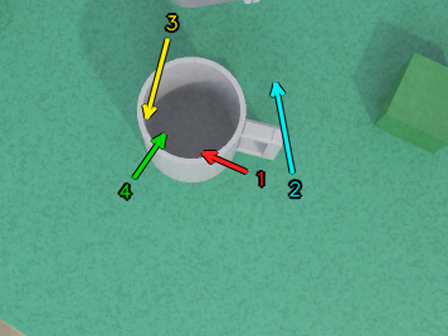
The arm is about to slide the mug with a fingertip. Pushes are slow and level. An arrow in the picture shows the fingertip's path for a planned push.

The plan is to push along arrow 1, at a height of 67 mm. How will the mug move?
It slides, and turns clockwise by about 25° (seen from above).
